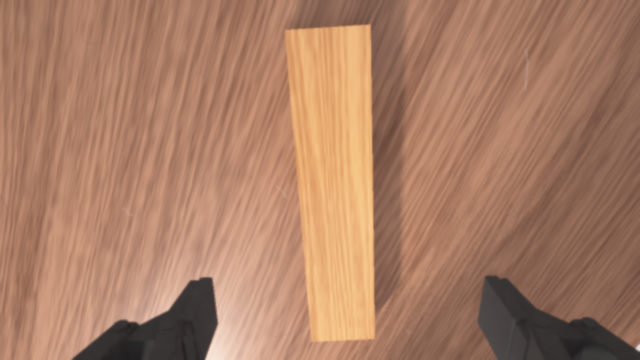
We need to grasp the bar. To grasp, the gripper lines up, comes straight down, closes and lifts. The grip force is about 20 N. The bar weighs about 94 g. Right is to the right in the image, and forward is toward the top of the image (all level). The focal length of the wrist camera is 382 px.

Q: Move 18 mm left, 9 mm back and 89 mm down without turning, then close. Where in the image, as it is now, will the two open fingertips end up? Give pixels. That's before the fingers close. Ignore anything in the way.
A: [224, 219] and [391, 218]

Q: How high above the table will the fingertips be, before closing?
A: 13 mm

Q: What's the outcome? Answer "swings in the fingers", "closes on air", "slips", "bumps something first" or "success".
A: success

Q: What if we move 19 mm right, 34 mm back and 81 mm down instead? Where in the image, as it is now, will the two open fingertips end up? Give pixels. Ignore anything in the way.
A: [285, 261] and [451, 260]

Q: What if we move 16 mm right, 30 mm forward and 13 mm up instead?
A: [246, 249] and [559, 247]
